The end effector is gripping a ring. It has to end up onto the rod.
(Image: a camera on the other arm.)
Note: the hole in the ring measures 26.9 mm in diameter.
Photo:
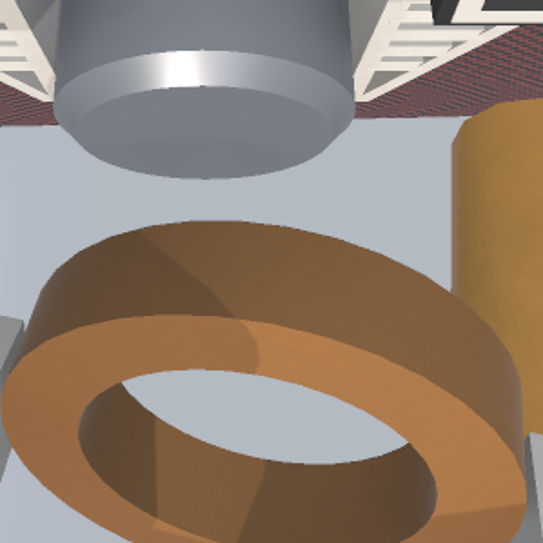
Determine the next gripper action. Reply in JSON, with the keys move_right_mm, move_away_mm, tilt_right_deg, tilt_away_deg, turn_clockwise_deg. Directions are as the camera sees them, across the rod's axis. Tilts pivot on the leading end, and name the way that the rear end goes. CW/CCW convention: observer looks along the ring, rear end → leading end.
{"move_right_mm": -5.1, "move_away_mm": -4.3, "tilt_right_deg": 11, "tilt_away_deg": 23, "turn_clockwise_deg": 0}
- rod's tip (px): [204, 137]
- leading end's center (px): [268, 377]
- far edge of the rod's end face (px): [207, 179]
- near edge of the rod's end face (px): [200, 85]
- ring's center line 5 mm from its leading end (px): [258, 436]
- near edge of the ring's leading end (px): [294, 225]
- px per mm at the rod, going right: 11.7
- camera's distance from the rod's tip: 8.6 cm
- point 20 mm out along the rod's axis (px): [202, 384]
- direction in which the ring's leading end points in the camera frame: [0.19, -0.63, 0.75]
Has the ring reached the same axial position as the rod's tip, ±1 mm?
no
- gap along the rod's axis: 18.9 mm
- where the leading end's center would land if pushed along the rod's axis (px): [263, 154]
